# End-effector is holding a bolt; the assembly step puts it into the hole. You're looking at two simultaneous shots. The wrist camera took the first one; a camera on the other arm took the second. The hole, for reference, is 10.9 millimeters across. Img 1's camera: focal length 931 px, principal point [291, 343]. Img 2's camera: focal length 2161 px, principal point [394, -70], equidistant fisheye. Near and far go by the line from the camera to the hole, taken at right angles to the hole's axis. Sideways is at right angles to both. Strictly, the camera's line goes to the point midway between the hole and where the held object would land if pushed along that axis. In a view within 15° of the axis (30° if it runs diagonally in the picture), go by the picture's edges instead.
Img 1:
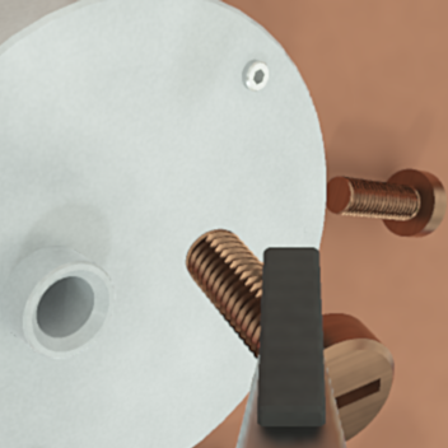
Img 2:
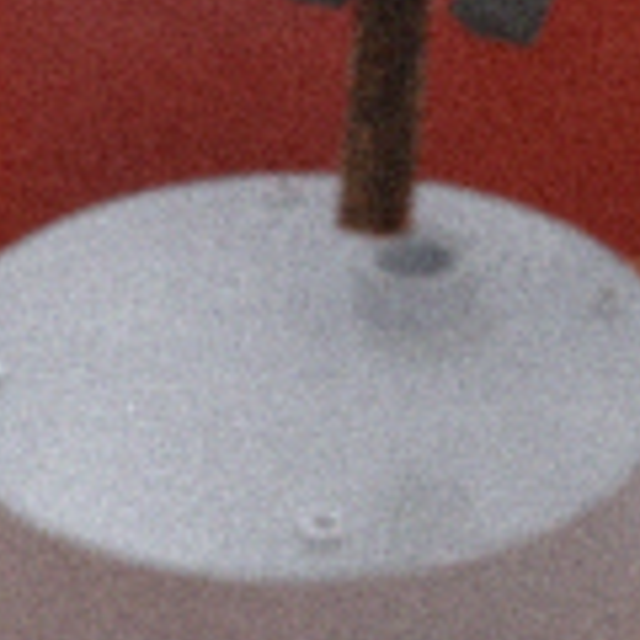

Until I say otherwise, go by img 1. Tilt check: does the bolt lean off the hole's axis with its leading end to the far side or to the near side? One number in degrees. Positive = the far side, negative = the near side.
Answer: 6
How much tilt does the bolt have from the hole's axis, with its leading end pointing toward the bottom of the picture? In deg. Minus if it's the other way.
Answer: -14
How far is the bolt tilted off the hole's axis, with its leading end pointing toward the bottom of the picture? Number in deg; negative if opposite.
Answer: -14
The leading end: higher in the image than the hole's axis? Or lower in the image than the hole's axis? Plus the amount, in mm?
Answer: Higher, 19.6 mm
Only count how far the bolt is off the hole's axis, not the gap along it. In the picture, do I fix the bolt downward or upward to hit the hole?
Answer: Fix it downward in the picture.
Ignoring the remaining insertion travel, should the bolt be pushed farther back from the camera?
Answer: No.
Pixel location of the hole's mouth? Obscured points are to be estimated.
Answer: [71, 311]
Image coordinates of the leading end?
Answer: [212, 254]
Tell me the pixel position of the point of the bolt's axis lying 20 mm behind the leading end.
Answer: [273, 325]
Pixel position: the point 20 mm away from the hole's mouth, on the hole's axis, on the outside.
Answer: [146, 364]
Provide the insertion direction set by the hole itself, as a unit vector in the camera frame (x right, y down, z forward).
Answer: [-0.69, -0.41, 0.59]
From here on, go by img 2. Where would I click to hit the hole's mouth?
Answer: [415, 250]
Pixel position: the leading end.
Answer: [373, 229]
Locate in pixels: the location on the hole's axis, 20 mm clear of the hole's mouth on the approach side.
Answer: [416, 110]
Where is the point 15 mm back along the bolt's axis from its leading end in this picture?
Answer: [384, 105]
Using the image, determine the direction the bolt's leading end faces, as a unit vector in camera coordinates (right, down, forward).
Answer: [-0.09, 0.99, 0.11]
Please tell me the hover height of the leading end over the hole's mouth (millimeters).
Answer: 13.8 mm
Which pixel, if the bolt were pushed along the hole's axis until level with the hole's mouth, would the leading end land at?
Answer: [373, 329]
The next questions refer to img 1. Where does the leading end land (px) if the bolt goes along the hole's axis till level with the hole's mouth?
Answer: [159, 224]
